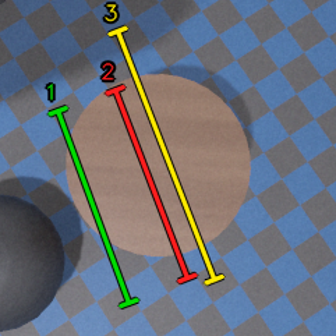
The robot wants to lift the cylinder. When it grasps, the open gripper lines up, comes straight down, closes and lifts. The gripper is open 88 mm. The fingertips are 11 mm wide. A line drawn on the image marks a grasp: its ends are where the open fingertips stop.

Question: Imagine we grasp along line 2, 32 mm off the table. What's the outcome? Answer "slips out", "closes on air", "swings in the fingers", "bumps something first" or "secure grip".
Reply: secure grip
